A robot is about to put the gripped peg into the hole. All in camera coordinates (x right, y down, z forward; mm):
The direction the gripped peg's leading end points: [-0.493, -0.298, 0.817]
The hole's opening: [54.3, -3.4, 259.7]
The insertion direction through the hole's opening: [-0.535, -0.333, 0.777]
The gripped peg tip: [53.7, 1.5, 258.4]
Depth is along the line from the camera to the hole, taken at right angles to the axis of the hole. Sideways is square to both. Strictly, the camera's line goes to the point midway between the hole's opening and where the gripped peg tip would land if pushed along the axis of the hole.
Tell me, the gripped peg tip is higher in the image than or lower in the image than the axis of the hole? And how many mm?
Lower, 4.5 mm

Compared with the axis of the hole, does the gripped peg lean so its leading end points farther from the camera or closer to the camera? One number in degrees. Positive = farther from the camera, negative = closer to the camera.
4

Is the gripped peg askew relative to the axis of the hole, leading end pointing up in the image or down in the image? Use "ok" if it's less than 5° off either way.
ok
